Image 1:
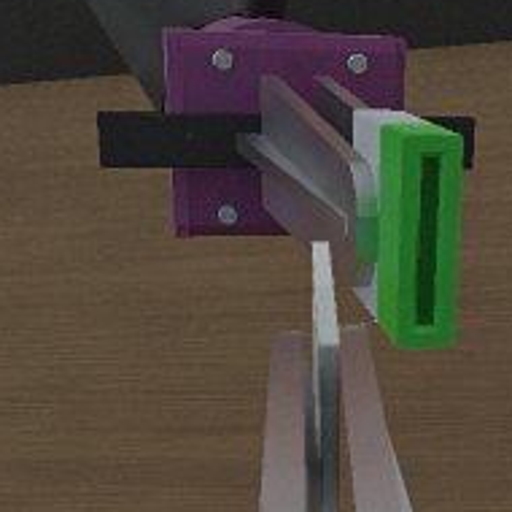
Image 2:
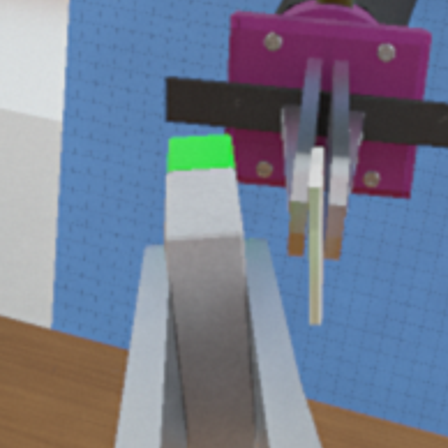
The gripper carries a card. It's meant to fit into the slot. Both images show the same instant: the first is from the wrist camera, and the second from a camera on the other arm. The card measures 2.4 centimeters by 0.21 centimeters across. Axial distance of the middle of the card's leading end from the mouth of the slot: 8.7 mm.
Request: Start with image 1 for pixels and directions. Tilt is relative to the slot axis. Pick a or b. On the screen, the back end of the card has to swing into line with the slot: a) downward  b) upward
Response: b
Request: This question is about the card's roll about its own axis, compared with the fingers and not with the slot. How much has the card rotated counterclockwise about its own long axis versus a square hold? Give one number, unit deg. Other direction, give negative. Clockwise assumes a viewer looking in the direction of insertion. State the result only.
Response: -5
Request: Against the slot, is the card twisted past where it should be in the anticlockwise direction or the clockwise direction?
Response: anticlockwise
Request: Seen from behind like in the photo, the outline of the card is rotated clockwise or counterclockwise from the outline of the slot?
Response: counterclockwise
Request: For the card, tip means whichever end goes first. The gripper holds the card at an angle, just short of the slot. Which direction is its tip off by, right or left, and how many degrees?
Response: Right, 8 degrees
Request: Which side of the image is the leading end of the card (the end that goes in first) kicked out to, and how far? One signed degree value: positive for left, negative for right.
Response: -8°
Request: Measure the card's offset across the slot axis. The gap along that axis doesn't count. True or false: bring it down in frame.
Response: False
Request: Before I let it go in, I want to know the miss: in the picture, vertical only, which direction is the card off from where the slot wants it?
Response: Down
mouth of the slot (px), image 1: (429, 245)
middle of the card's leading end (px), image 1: (321, 326)
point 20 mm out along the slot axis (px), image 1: (469, 278)
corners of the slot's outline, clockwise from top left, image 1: (423, 157), (441, 157), (435, 327), (417, 328)
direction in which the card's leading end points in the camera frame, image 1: [-0.13, -0.48, 0.87]
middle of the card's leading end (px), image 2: (315, 257)
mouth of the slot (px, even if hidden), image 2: (208, 235)
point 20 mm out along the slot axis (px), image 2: (205, 188)
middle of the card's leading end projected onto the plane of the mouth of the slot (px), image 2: (321, 280)
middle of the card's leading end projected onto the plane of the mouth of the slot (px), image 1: (310, 309)
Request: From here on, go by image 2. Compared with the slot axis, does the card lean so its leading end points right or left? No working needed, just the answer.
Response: left
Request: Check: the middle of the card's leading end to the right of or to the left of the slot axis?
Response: right
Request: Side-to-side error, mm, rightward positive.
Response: 16.0 mm
